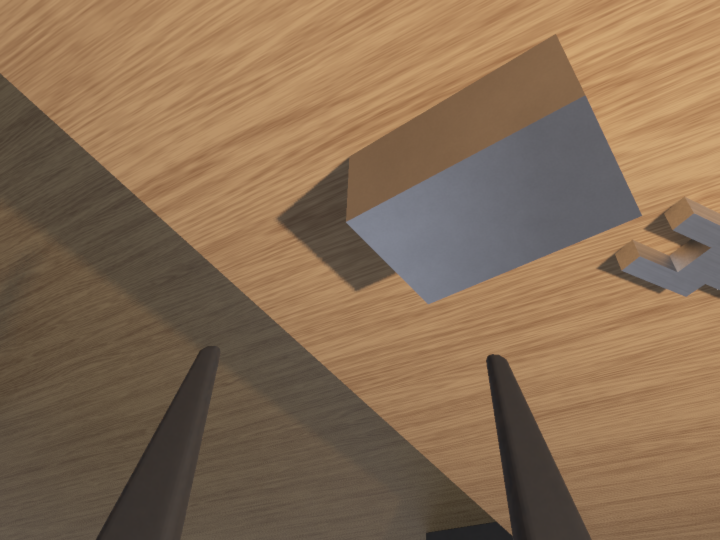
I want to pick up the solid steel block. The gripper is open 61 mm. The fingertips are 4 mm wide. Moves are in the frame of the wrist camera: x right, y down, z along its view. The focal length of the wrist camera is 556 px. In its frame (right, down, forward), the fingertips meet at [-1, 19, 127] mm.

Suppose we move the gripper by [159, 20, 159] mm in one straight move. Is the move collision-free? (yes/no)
yes

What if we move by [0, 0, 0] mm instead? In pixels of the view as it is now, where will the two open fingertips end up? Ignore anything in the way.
[220, 348] and [486, 356]

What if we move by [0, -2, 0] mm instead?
[220, 339] and [486, 347]

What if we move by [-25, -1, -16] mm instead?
[72, 354] and [378, 363]
